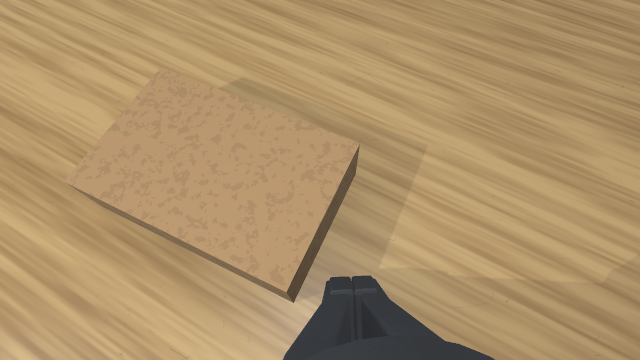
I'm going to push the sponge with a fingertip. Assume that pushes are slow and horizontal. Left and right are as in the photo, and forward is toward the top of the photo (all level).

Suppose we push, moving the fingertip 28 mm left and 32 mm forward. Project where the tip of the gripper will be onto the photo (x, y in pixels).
(287, 228)

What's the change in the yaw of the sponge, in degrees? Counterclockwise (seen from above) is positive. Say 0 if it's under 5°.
0

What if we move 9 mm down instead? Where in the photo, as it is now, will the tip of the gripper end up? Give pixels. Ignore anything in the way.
(350, 304)
